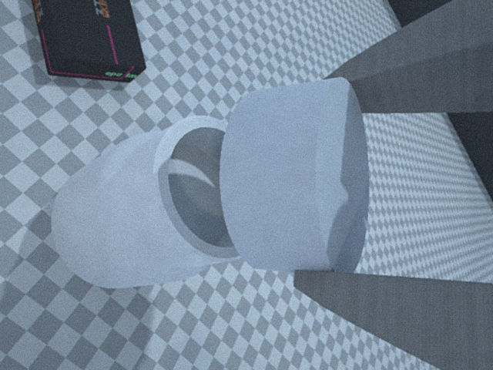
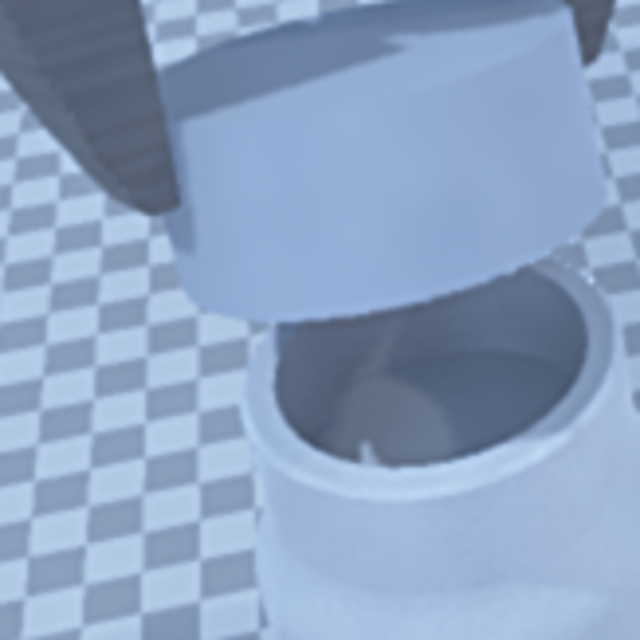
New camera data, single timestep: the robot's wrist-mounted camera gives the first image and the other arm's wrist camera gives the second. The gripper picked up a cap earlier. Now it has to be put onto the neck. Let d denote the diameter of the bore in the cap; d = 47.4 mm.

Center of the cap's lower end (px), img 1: (267, 179)
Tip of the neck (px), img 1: (220, 185)
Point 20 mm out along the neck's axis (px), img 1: (268, 168)
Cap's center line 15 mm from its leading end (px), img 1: (318, 178)
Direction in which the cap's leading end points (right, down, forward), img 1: [-0.87, 0.02, 0.49]
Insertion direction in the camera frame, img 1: [-0.70, 0.25, 0.67]
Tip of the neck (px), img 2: (432, 356)
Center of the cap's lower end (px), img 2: (400, 234)
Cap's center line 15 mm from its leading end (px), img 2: (371, 116)
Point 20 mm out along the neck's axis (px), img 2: (404, 229)
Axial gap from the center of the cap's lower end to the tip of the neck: 16.4 mm
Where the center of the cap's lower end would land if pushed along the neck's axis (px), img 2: (423, 337)
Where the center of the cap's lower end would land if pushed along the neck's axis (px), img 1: (229, 192)

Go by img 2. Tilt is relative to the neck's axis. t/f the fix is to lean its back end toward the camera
true

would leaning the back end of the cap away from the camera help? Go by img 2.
no

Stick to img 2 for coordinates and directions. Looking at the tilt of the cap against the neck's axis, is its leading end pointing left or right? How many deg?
1 degree right

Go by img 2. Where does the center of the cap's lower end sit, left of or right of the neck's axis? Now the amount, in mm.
0.6 mm left

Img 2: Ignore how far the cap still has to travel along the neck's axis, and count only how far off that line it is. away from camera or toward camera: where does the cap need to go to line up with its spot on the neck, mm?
toward camera, 3.9 mm

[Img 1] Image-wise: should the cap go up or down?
Up

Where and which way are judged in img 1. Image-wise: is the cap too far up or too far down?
Too far down

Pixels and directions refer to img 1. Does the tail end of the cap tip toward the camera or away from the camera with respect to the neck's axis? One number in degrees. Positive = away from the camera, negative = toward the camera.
11
